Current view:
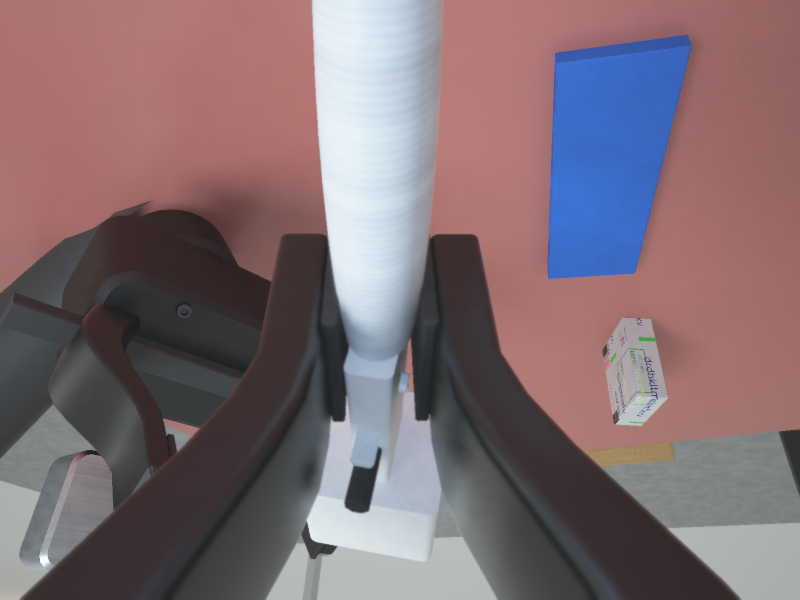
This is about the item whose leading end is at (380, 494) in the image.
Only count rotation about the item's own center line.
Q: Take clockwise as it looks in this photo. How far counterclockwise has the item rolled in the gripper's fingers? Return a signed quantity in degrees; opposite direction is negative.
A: -11
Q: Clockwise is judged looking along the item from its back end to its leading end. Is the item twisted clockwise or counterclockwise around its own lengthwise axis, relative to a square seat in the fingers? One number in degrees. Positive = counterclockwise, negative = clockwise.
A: -11
